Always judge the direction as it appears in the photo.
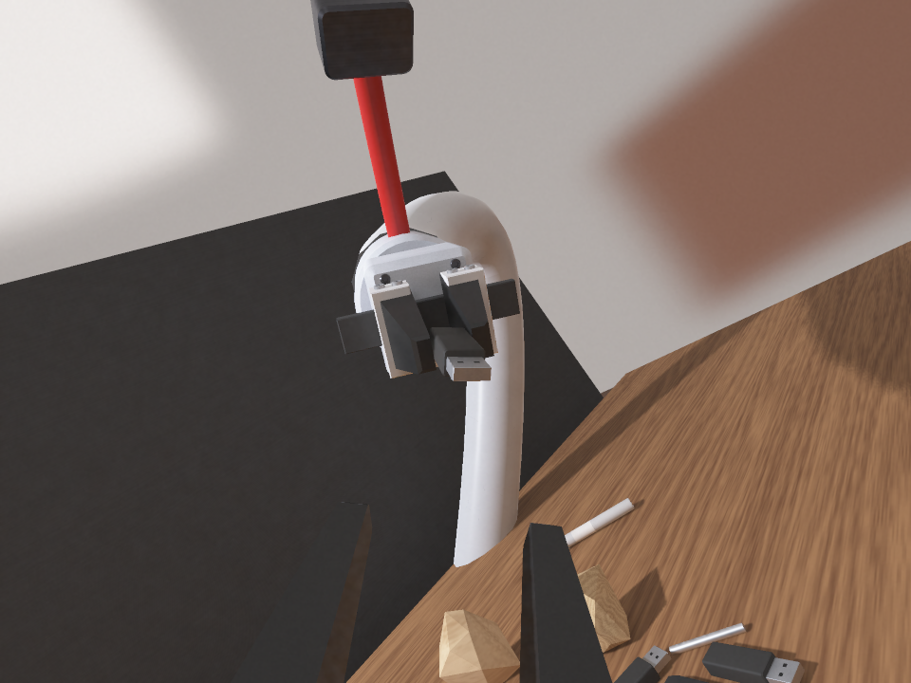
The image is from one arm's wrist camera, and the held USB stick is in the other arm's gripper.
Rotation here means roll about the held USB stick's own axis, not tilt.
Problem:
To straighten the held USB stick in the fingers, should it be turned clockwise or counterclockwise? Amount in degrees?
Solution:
14° counterclockwise
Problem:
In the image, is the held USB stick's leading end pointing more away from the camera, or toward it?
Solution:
toward
